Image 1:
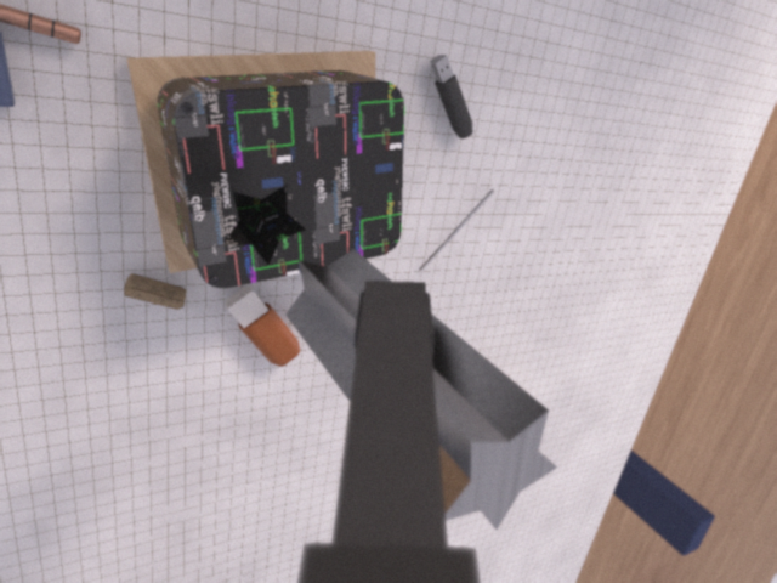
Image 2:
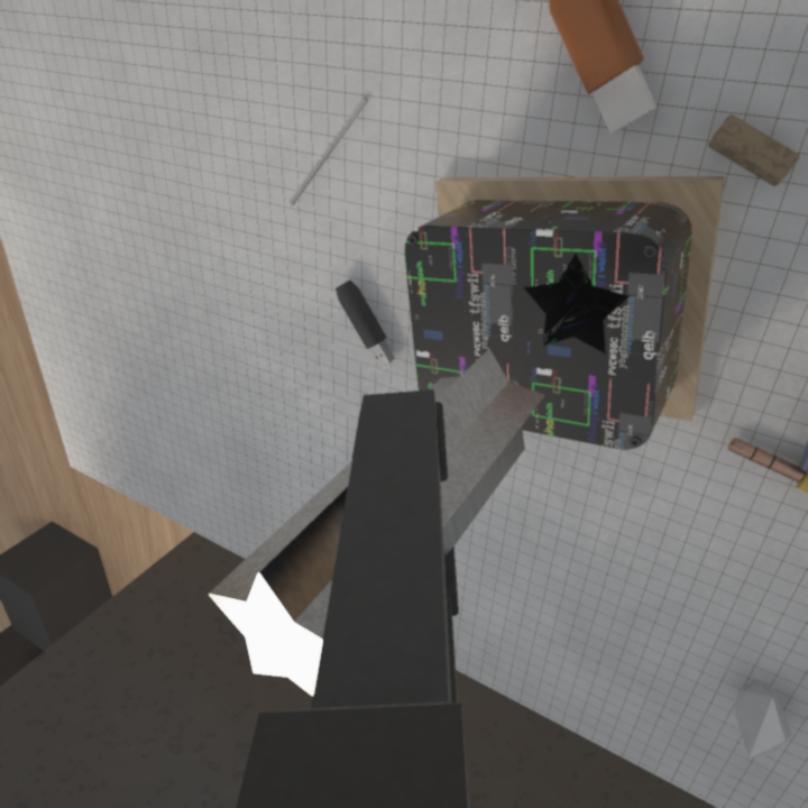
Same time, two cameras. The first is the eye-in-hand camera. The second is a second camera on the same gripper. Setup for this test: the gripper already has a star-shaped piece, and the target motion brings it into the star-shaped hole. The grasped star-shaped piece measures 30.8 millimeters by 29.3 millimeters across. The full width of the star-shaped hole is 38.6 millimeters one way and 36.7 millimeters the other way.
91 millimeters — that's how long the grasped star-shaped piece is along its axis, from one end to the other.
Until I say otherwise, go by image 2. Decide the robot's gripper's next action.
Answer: It's lined up and straight, so guide it straight in.
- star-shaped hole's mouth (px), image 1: (264, 223)
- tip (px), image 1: (328, 290)
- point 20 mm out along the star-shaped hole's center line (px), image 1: (278, 239)
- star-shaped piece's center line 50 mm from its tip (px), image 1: (403, 369)
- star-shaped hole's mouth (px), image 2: (574, 308)
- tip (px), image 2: (491, 402)
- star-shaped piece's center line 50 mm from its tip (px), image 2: (399, 506)
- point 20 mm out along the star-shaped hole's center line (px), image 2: (555, 328)
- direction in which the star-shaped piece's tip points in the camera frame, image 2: [0.51, -0.46, 0.73]
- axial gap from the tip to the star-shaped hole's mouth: 72.4 mm
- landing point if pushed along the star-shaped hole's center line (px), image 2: (574, 311)
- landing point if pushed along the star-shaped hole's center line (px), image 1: (264, 221)
